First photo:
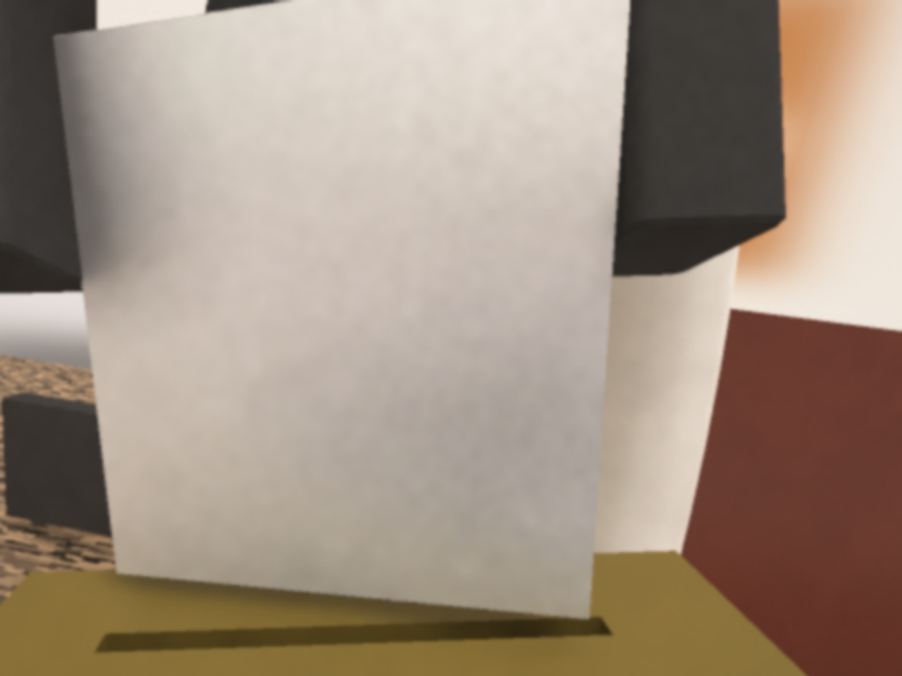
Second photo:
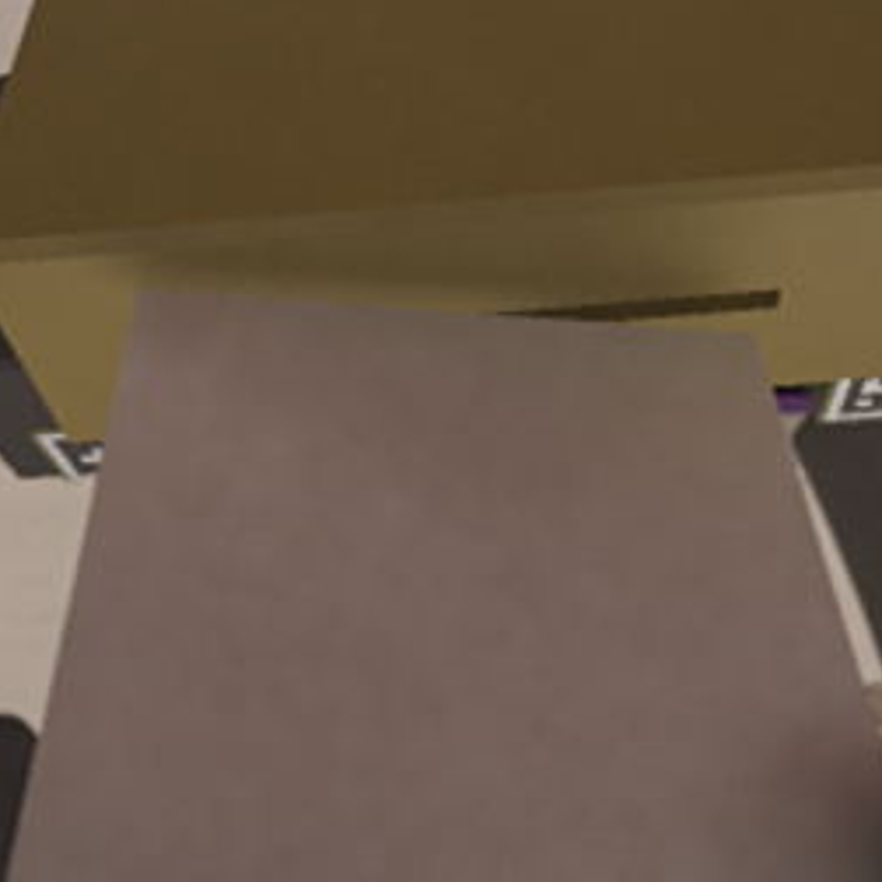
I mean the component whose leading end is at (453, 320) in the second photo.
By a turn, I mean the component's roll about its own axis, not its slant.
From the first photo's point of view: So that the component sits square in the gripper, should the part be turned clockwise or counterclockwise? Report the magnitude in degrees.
counterclockwise, 11.3 degrees
